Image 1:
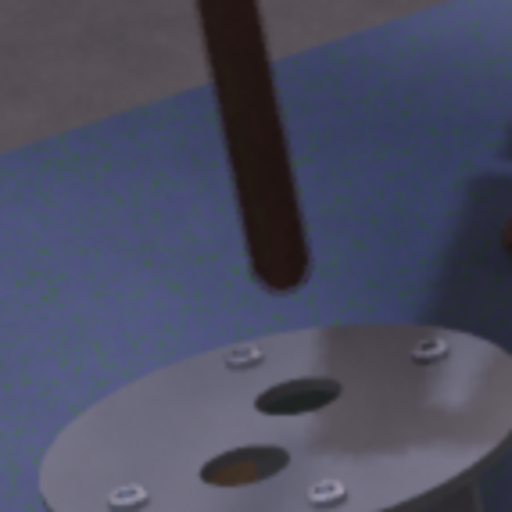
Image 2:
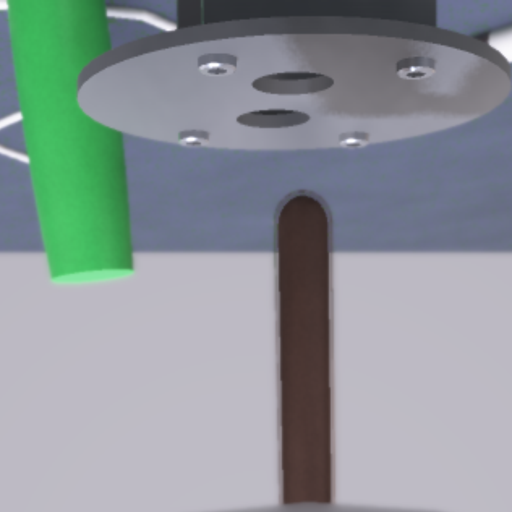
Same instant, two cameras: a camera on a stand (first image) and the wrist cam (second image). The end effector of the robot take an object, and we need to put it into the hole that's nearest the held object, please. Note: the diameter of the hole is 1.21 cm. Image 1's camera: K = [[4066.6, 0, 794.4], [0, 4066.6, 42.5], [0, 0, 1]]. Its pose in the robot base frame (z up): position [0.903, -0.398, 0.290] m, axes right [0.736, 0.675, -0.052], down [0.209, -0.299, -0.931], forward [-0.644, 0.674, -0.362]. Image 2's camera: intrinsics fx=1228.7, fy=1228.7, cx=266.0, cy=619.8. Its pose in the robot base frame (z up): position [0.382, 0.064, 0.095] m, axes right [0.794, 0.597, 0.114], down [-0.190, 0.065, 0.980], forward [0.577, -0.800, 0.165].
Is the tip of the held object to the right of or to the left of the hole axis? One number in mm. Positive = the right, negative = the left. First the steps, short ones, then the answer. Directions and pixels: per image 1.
Leading end at (286, 292), hole at (298, 396)
Gap along the axis ≈ 15.2 mm
Pushed straight in, it lands at (307, 393)
Its miss has a component of 9.3 px to the right
Scale that way ≈ 7.37 px/mm
Offset = 9.3 / 7.37 = 1.3 mm
Answer: 1.3
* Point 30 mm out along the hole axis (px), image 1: (257, 195)
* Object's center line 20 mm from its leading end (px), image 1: (258, 156)
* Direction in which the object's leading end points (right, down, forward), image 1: [0.14, 0.93, 0.34]
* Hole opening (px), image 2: (292, 83)
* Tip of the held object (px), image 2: (302, 190)
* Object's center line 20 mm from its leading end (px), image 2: (304, 328)
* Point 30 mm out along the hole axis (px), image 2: (296, 293)
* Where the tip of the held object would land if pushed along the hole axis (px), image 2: (300, 82)
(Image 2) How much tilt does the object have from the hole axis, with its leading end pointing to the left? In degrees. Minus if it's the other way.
0
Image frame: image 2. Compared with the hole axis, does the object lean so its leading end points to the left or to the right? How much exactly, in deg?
0 degrees
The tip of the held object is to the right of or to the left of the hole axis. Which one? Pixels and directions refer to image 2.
Right
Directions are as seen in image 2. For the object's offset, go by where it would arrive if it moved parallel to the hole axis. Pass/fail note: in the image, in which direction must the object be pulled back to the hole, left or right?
Left
